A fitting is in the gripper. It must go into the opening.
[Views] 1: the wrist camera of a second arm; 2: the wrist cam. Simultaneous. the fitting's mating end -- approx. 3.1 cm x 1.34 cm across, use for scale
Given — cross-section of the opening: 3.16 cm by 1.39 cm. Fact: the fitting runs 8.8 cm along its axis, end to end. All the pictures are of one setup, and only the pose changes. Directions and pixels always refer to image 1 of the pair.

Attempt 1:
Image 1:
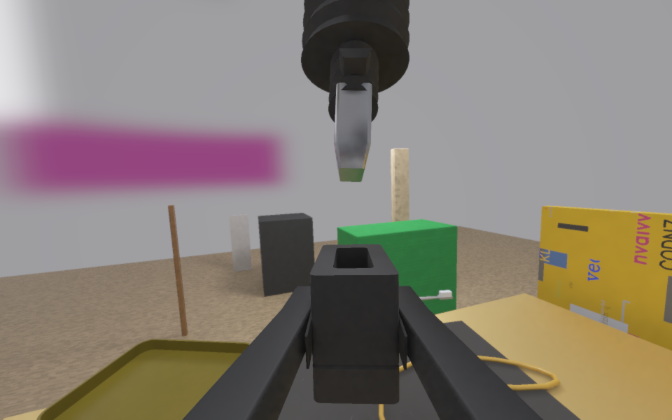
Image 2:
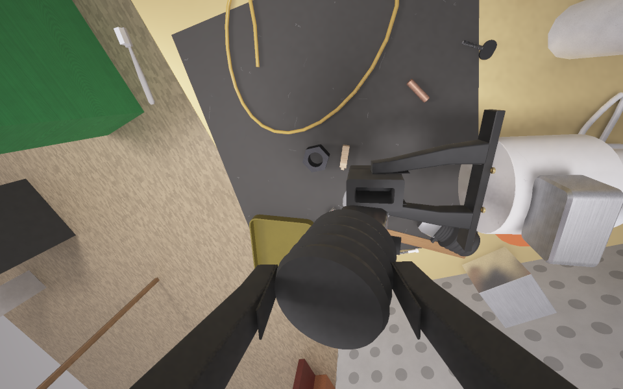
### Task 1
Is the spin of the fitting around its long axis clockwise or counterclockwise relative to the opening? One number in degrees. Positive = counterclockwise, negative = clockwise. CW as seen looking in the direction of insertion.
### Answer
0
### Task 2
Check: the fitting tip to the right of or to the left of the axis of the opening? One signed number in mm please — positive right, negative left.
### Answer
0.0
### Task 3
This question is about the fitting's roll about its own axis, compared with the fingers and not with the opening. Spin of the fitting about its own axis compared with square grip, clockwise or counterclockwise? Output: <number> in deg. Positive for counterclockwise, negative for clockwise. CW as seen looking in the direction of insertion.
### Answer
-1
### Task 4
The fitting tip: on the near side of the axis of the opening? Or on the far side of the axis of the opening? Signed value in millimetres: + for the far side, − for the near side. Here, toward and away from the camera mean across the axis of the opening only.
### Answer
6.5
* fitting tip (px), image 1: (351, 175)

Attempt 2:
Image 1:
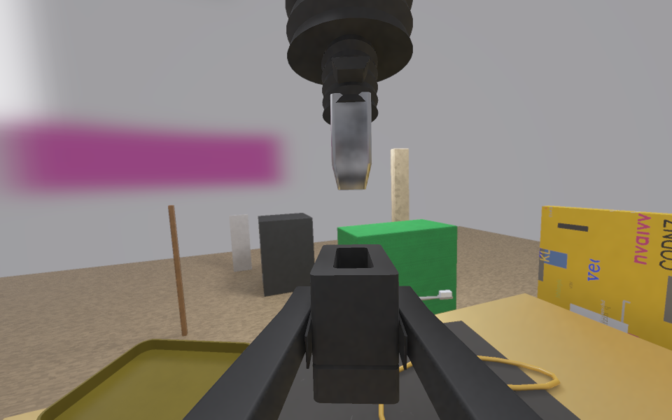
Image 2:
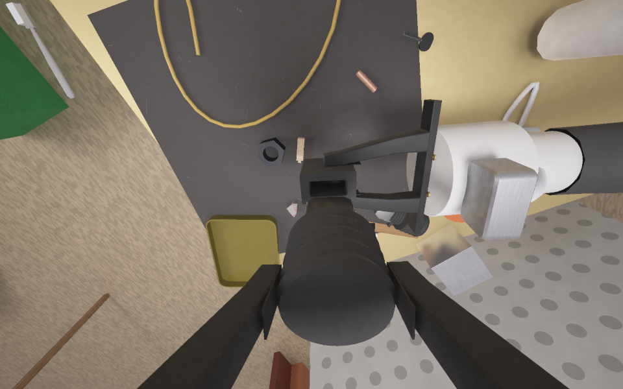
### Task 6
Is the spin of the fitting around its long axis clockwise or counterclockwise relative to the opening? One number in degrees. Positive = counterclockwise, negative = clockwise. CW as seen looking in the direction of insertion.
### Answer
0
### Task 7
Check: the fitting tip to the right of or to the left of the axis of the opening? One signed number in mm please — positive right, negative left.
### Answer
0.0
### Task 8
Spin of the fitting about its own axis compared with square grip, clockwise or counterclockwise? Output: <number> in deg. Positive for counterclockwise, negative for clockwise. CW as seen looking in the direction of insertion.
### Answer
0
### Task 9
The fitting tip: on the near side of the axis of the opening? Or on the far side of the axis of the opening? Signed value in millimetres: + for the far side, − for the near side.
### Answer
0.0
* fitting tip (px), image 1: (351, 189)
